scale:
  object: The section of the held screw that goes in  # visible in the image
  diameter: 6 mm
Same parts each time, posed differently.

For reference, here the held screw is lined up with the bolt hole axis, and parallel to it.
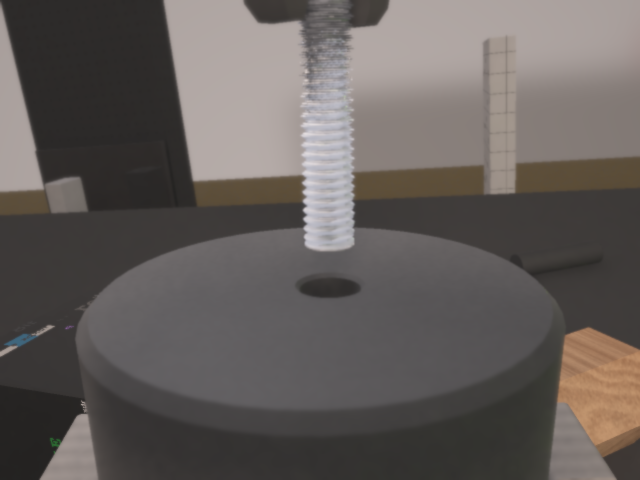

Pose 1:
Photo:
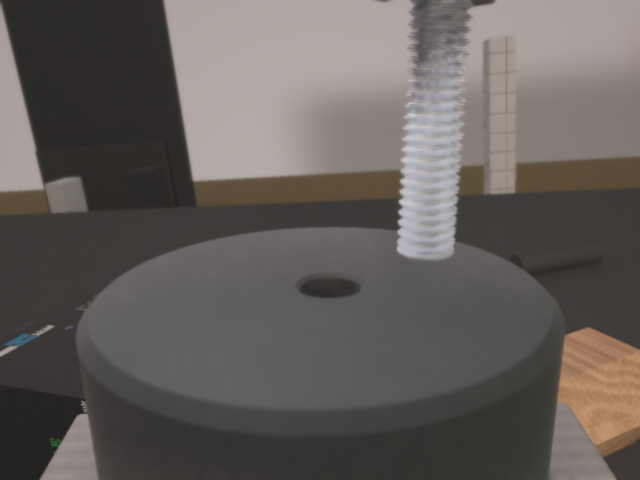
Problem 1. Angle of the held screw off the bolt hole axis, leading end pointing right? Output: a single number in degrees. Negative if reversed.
-2
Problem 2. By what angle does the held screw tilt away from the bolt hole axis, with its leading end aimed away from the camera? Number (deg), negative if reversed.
0
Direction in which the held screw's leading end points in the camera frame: [-0.01, 0.96, 0.28]

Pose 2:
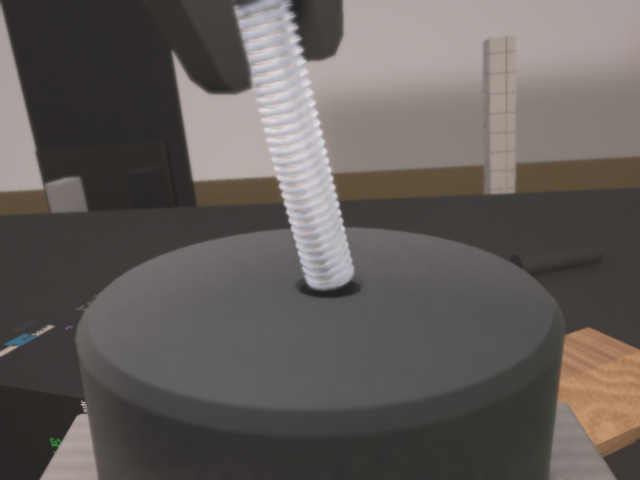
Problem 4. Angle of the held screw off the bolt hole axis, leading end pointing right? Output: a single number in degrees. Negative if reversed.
11
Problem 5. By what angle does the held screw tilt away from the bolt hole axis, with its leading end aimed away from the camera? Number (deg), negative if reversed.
11
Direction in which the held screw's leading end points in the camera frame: [0.22, 0.87, 0.45]

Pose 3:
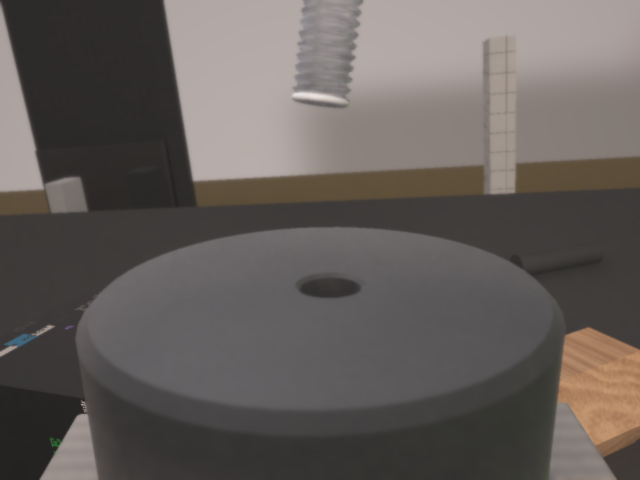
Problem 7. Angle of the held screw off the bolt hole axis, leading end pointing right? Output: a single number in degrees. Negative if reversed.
-8
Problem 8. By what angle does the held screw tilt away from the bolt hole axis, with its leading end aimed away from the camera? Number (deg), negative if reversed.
-9
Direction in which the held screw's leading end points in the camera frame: [-0.13, 0.98, 0.13]

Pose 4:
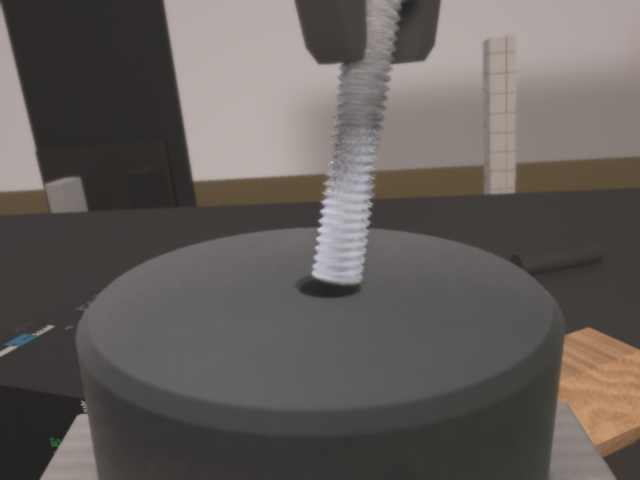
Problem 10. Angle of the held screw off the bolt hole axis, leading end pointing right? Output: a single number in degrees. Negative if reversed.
-9
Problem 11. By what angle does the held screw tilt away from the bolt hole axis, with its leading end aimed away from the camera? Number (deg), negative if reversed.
-8
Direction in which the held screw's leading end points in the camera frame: [-0.13, 0.98, 0.14]
